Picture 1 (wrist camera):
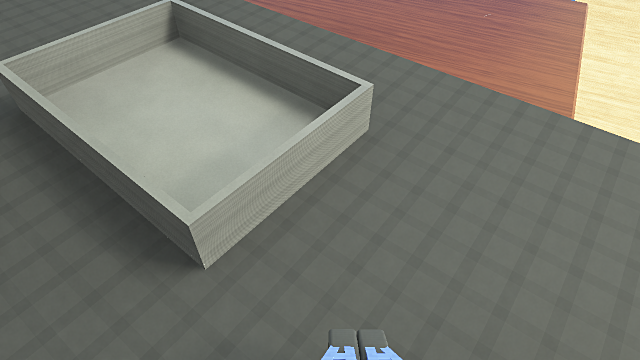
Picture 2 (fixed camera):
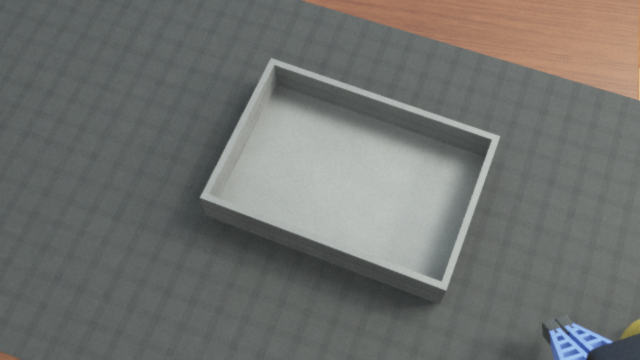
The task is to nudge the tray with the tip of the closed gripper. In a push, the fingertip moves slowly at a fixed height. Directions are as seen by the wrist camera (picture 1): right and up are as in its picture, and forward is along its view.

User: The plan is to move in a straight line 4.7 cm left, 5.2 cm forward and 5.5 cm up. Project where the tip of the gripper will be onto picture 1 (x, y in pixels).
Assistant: [230, 158]

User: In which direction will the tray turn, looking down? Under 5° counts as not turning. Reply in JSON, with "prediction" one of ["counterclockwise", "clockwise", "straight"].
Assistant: {"prediction": "straight"}

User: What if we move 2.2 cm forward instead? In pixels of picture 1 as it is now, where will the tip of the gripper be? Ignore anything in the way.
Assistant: [349, 318]
